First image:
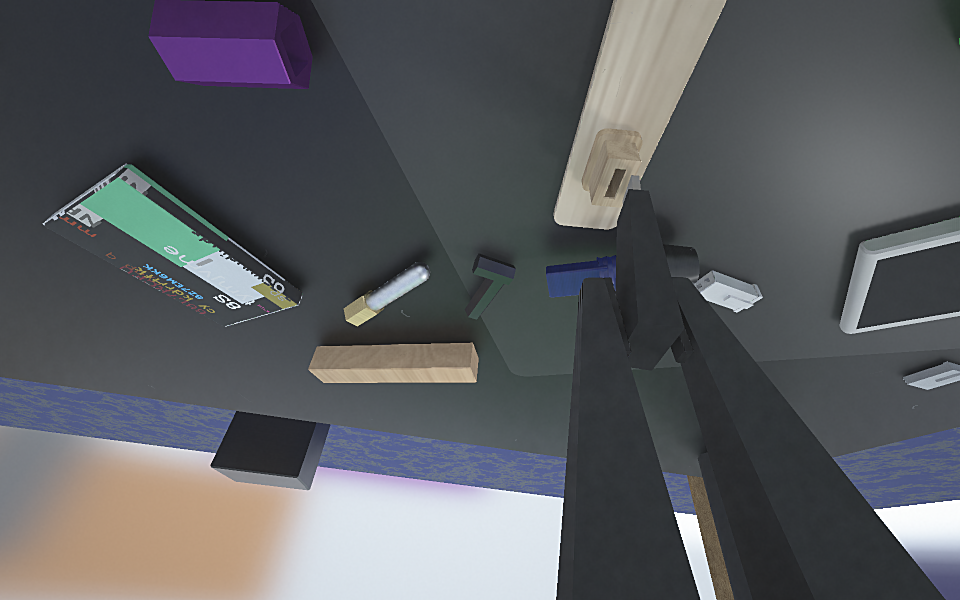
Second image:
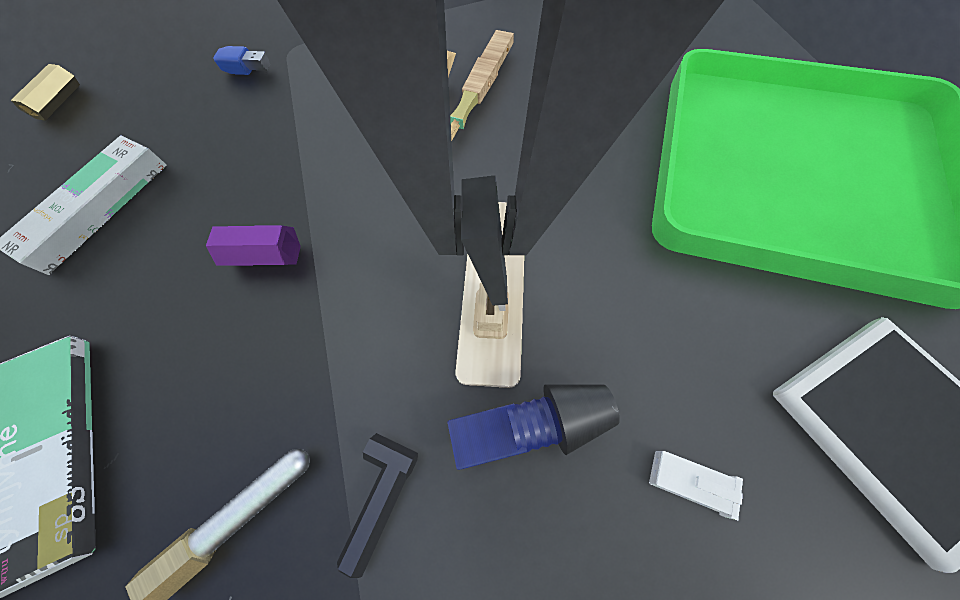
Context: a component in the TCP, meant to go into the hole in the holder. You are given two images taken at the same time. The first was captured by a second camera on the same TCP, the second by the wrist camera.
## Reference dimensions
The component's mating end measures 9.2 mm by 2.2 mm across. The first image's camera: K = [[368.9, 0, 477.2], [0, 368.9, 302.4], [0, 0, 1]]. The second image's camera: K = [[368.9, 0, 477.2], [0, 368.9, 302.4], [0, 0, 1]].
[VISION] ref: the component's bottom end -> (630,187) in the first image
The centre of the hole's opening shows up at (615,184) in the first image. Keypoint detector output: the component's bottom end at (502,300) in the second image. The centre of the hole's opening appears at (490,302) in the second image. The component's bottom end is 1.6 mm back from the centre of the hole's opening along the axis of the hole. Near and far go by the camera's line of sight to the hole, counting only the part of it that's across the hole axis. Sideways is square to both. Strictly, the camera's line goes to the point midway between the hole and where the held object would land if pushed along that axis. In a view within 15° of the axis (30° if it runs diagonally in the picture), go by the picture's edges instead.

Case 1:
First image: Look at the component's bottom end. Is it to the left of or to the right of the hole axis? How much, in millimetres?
3.9 mm right
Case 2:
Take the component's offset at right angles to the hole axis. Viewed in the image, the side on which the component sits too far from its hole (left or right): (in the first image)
Right
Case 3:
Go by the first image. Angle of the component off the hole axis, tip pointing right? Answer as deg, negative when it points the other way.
5
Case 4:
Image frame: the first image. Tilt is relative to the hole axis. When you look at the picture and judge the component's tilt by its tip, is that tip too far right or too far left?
The tip is too far right.
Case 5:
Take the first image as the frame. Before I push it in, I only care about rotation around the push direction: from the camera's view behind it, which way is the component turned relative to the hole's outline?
Counterclockwise
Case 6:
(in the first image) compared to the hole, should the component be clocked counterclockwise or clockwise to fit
clockwise
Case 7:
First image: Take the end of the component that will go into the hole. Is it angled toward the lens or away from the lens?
Away from the lens
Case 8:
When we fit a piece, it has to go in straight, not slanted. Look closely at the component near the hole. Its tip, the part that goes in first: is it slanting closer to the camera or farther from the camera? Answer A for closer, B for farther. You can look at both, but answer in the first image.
B
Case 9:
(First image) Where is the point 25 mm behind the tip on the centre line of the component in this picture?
(635,244)
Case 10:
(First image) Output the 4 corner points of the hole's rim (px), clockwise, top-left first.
(615,169), (626,170), (614,198), (604,197)
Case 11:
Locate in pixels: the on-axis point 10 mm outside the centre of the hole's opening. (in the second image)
(490,291)
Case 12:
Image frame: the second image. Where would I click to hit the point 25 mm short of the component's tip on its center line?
(494,269)
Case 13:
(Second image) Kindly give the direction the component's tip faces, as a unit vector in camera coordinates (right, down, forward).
[0.16, 0.39, 0.90]
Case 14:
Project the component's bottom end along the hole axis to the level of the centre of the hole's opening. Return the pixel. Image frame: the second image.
(502,302)
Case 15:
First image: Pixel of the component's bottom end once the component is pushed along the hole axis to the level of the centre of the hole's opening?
(629,184)
